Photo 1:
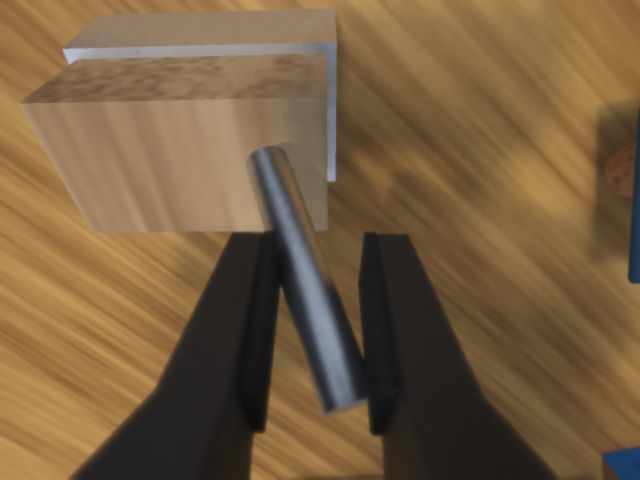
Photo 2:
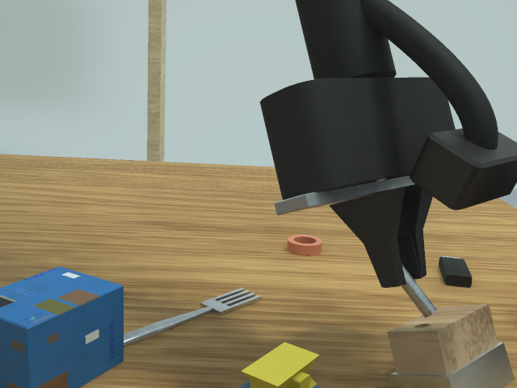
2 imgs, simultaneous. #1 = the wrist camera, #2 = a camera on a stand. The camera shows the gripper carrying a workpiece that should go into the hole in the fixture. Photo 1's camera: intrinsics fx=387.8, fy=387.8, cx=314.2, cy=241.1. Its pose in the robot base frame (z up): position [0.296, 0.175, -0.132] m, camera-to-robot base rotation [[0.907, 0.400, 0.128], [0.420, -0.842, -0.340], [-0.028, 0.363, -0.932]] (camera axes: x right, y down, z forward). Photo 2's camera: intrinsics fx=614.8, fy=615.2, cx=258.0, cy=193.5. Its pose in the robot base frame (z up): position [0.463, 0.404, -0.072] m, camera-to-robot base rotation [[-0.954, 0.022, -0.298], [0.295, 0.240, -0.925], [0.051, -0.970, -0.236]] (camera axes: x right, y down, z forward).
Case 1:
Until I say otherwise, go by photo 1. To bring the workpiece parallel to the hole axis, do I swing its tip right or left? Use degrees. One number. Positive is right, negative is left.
22
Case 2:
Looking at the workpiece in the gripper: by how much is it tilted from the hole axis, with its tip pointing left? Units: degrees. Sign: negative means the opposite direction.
22
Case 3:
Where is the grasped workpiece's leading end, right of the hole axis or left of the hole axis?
left
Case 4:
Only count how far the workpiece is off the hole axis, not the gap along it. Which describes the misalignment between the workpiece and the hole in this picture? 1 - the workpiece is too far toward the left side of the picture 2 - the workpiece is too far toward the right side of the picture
1
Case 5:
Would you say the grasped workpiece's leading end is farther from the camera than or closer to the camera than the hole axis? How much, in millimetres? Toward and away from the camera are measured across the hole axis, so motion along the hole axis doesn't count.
closer, 7 mm
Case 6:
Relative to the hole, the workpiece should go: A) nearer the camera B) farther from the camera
B
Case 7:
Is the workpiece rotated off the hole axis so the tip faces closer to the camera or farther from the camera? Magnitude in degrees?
closer, 12°
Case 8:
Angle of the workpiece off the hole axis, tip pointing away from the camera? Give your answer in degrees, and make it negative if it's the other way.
-12
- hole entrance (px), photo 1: (274, 175)
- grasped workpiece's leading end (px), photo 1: (267, 162)
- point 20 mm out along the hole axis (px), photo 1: (262, 249)
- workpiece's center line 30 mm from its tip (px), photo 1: (322, 329)
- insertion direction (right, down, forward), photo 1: [0.02, -0.69, 0.72]
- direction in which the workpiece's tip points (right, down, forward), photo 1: [-0.30, -0.82, 0.48]
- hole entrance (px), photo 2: (421, 325)
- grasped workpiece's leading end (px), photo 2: (430, 313)
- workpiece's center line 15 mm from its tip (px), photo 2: (412, 288)
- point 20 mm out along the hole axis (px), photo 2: (412, 286)
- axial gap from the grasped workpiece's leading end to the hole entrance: 6 mm
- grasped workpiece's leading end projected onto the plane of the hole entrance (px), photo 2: (433, 325)
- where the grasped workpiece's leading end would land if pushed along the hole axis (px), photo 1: (270, 143)
